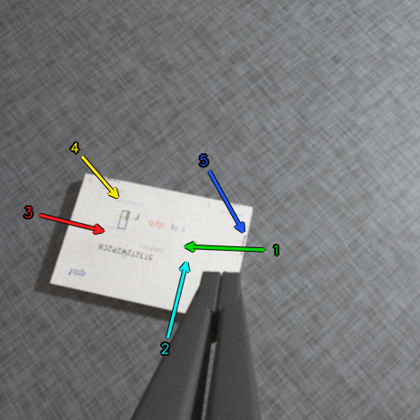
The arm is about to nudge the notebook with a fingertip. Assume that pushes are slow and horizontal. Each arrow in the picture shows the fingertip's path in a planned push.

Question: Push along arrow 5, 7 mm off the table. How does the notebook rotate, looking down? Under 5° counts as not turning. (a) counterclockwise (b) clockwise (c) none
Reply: b
